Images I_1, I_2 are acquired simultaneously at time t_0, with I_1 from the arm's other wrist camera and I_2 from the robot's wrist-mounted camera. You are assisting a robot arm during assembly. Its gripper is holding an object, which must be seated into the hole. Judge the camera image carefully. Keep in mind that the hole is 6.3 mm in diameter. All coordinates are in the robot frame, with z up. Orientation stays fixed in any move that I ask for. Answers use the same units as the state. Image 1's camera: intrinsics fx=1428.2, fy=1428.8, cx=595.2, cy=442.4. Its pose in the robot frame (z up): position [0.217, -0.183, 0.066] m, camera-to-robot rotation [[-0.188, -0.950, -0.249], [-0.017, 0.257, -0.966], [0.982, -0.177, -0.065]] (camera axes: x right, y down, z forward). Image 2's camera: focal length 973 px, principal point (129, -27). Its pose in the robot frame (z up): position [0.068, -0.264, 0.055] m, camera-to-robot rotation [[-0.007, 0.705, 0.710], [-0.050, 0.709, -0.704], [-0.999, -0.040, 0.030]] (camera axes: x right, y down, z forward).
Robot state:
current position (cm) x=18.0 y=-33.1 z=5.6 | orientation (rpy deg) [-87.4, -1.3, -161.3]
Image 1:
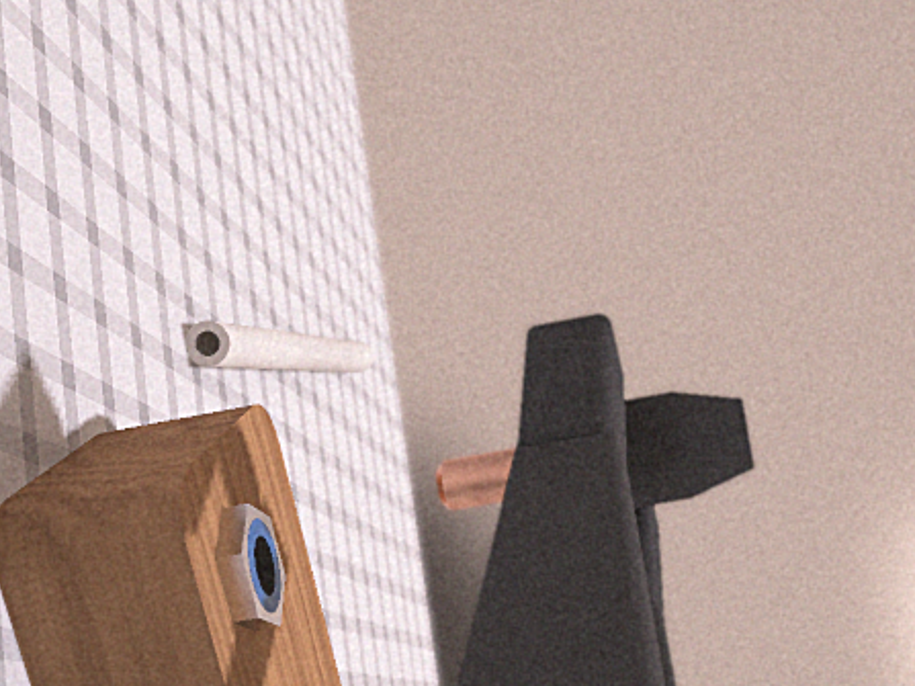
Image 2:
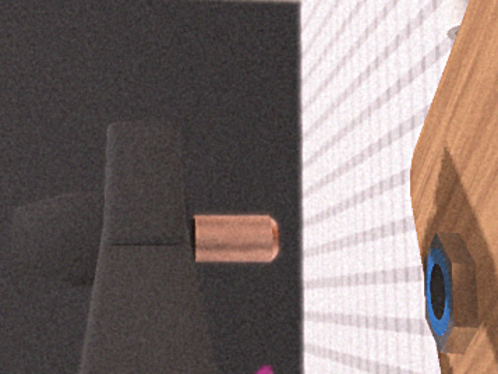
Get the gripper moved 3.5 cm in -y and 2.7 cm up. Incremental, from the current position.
x=0.0 y=-3.5 z=2.7
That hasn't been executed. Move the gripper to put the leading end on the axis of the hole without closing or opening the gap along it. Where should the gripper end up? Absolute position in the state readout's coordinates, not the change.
x=17.7 y=-32.3 z=5.6
